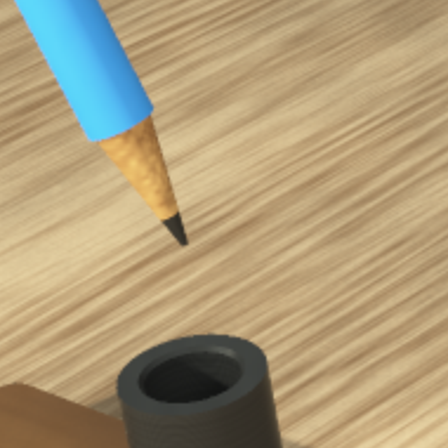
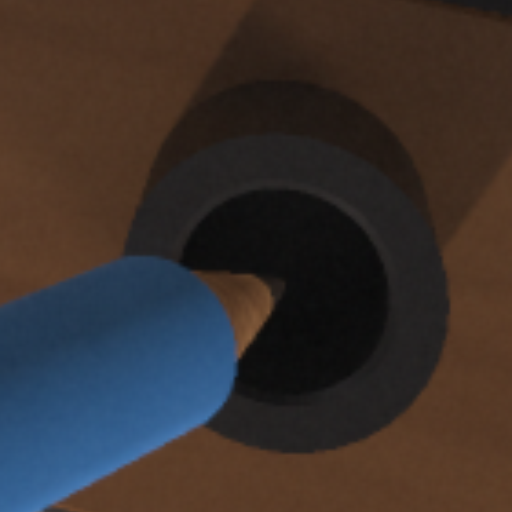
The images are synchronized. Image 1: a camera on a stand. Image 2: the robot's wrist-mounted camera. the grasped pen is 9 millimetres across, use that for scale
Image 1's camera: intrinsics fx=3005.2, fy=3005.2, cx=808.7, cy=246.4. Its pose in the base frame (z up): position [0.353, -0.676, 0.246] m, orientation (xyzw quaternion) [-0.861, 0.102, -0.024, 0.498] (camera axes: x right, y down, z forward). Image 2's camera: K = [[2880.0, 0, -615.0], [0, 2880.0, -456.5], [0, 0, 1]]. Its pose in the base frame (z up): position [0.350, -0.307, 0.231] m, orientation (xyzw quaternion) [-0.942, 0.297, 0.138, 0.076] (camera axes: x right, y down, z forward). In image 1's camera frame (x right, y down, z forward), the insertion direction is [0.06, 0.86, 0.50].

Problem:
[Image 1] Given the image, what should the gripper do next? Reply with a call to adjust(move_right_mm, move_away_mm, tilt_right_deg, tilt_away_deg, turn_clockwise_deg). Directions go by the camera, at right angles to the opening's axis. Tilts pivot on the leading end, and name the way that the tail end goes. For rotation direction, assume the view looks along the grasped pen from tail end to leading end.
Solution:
adjust(-2.2, -2.8, 16, -12, 0)
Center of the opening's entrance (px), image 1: [191, 373]
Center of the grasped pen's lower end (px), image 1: [185, 244]
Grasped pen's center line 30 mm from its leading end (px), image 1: [76, 38]
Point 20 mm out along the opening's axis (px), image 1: [166, 241]
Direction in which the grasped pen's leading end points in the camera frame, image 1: [0.37, 0.85, 0.36]
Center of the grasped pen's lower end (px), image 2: [278, 285]
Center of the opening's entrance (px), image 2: [282, 292]
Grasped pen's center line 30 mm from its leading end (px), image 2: [52, 390]
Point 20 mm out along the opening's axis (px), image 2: [279, 359]
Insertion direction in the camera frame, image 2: [0.30, 0.06, 0.95]
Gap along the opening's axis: 17.4 mm
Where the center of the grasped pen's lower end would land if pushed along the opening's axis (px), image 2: [280, 234]
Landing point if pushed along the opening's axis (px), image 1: [207, 359]
